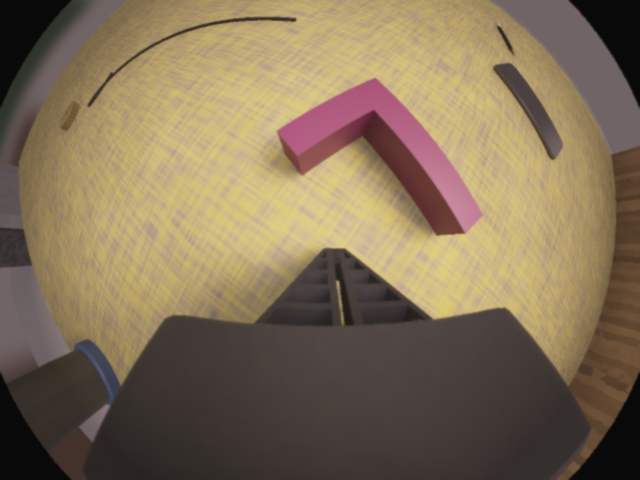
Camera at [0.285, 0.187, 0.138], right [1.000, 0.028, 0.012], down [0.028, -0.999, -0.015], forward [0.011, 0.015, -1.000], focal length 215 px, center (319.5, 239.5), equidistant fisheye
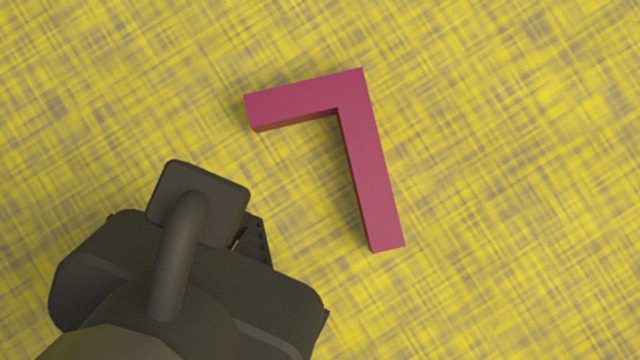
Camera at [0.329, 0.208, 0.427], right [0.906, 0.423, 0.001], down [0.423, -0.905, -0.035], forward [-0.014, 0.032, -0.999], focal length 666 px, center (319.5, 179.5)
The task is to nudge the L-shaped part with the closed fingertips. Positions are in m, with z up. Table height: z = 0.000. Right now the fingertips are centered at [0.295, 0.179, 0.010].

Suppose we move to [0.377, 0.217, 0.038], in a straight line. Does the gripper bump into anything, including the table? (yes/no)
yes

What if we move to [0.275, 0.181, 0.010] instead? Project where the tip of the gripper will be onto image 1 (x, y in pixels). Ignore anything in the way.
[300, 253]

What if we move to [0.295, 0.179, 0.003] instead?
[333, 256]

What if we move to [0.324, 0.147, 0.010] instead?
[378, 307]
